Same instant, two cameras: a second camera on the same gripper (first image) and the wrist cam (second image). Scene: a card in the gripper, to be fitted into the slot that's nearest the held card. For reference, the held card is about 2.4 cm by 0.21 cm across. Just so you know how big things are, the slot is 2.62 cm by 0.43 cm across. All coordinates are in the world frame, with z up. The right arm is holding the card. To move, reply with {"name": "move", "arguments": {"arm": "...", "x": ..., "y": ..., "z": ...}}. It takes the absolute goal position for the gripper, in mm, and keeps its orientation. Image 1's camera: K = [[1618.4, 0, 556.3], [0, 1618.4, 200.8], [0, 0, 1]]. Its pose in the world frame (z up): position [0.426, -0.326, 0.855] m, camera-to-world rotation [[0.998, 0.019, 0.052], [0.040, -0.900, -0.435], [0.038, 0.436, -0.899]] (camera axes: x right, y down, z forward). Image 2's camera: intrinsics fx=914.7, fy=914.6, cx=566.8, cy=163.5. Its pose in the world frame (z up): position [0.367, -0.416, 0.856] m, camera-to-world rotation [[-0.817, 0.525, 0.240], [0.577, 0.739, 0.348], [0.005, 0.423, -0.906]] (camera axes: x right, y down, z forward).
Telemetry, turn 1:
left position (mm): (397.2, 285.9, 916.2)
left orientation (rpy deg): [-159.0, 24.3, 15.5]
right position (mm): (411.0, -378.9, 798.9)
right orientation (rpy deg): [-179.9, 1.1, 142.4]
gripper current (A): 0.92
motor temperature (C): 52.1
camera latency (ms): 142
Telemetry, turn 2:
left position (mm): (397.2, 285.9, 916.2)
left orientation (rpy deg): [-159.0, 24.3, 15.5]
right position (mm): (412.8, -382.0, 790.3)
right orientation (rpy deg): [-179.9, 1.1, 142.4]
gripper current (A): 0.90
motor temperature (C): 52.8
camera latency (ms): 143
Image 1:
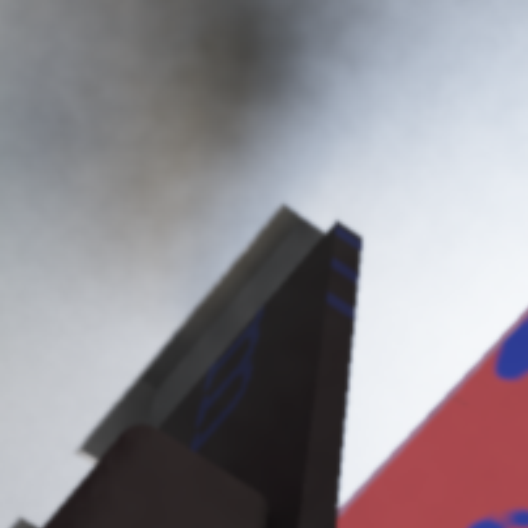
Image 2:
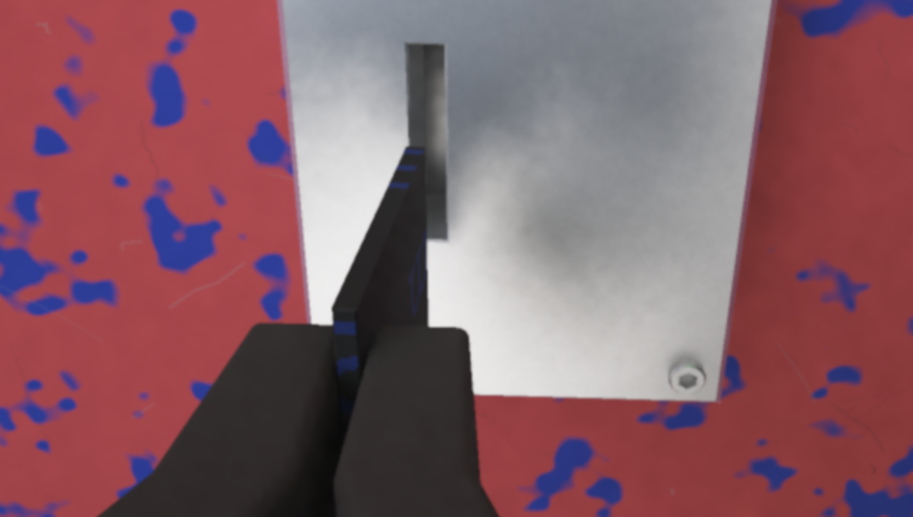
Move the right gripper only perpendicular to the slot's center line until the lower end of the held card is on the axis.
{"name": "move", "arguments": {"arm": "right", "x": 408.3, "y": -387.8, "z": 790.3}}
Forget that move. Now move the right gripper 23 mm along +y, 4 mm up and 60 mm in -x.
{"name": "move", "arguments": {"arm": "right", "x": 352.8, "y": -359.0, "z": 794.3}}
